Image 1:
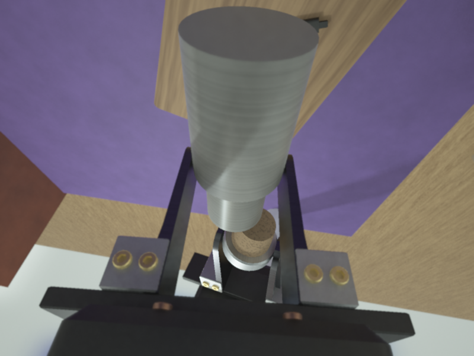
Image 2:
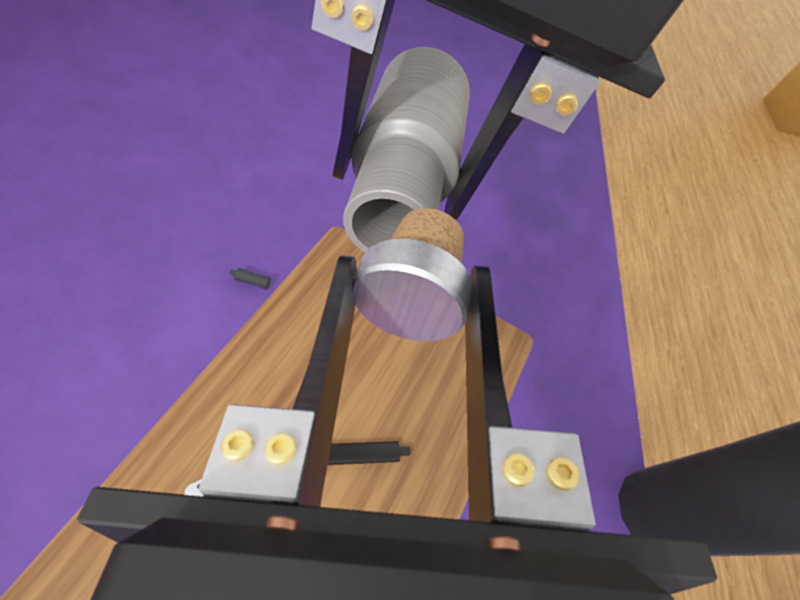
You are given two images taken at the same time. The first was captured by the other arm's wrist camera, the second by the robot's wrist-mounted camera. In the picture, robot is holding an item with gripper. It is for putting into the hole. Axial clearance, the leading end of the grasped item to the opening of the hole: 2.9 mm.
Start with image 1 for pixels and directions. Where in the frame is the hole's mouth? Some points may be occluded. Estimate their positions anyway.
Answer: (234, 208)
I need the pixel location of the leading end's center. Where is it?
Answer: (257, 223)
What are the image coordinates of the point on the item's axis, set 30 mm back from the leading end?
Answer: (248, 244)
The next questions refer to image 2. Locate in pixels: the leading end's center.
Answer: (431, 234)
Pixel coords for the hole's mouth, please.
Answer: (388, 228)
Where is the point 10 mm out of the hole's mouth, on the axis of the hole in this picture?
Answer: (382, 249)
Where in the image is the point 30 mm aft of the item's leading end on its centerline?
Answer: (406, 306)
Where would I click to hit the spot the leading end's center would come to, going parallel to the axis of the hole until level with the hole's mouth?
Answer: (432, 228)
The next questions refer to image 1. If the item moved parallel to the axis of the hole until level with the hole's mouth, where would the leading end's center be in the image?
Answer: (258, 220)
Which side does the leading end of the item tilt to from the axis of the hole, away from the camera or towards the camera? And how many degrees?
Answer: Towards, 3 deg
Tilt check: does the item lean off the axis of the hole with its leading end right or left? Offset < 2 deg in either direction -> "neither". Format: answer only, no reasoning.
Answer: Right
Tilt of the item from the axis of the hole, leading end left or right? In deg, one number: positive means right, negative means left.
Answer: 6
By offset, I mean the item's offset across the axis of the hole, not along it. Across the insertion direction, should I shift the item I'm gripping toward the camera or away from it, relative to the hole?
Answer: I should shift it away from the camera.
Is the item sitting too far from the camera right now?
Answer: No
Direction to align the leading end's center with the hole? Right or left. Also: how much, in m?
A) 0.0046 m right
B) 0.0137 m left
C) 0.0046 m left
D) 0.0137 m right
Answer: B
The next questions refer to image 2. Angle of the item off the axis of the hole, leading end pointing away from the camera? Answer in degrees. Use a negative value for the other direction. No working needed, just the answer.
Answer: -3
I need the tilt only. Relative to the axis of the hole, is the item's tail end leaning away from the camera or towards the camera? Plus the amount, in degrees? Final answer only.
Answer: Away, 3 deg
